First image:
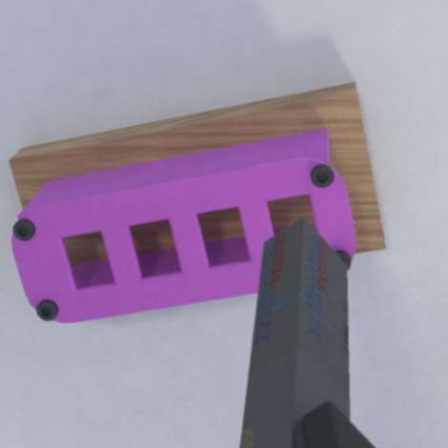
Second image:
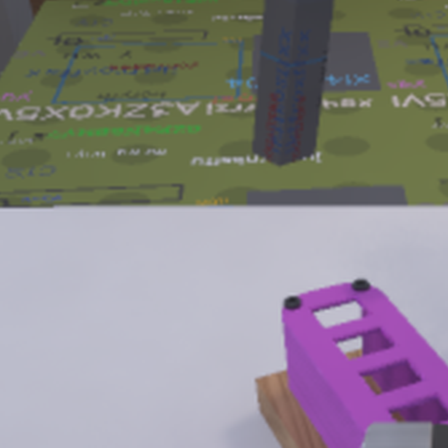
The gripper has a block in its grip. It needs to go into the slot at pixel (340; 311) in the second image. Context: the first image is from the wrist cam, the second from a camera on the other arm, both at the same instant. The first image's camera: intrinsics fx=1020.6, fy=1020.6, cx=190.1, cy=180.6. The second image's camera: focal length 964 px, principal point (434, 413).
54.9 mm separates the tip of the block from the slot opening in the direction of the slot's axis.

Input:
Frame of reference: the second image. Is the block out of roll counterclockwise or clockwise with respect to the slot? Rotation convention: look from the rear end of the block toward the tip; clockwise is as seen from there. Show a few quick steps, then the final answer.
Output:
Across its tip, its midline runs from (270, 147) to (297, 161)
Matched to the slot, that would run from (277, 146) to (290, 162)
So it's rolled about 26° counterclockwise
Final answer: Counterclockwise

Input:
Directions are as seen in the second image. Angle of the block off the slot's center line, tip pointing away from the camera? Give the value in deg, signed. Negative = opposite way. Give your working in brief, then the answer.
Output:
Tip at (283, 154)
30 mm back along its center line: (294, 52)
If it were straight, that would be at (274, 51)
The difference has a component of 0.8 px farther from the camera
At about 1.27 px/mm, that's 0.8 / 1.27 = 0.6 mm
Its rear end leans asin(0.6 / 30) = 1° that way, so its tip points closer to the camera
Final answer: -1

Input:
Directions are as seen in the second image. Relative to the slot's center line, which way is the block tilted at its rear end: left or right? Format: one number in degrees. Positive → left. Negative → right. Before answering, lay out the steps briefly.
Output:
Tip at (283, 154)
30 mm back along its center line: (294, 52)
If it were straight, that would be at (274, 51)
The difference has a component of 19.7 px right
At about 3.68 px/mm, that's 19.7 / 3.68 = 5.4 mm
Its rear end leans asin(5.4 / 30) = 10° that way, so its tip points left
Final answer: -10

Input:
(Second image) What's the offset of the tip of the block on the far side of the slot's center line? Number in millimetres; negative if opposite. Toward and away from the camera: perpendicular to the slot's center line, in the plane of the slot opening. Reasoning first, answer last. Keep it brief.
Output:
The second image: tip at (283, 154), slot at (340, 311)
The first image: tip at (305, 253), slot at (293, 226)
Let g be the gap along the axis, d the offset away from the second image's camera, and s the offset to the right in the second image
s ≈ -14.0 mm
In the second image it looks 46.7 mm out along the axis: 0.83 g + 0.55 d + 0.01 s = 46.7
In the first image it looks 3.1 mm across the axis (right is positive): 1.0 d - 0.07 s = 3.1
Solving: g = 55.0 mm, d = 2.1 mm
Final answer: 2.1
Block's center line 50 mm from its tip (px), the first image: (298, 406)
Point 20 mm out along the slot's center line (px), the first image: (291, 253)
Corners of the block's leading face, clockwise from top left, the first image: (263, 242), (303, 216), (347, 265), (307, 290)
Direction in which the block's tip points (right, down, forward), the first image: [0.12, -0.46, 0.88]
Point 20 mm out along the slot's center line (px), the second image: (337, 258)
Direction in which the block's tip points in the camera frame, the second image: [-0.19, 0.78, 0.59]
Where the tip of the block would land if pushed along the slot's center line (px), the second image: (297, 310)
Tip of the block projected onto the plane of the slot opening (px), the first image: (309, 178)
